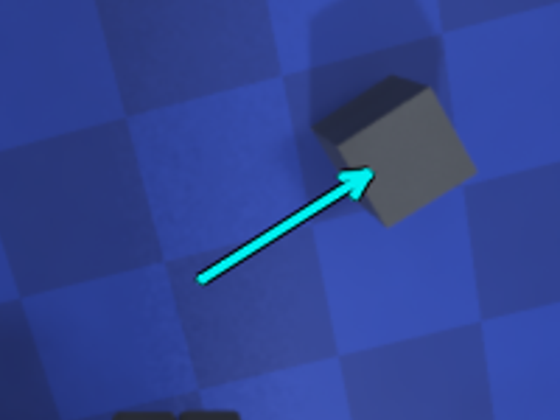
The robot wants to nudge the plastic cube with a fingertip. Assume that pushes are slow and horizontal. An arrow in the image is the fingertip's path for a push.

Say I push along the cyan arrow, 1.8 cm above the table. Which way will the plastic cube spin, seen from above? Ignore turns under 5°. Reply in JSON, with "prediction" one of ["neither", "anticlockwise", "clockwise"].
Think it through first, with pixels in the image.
The push goes from (201, 279) to (367, 174).
In the image, it goes mostly right.
The center of mass is at (389, 148). Projected to the push's height, it's at (400, 155).
The push's line passes through the center of mass.
Pushing right, through the center of mass, slides it with almost no turn.
Answer: {"prediction": "neither"}
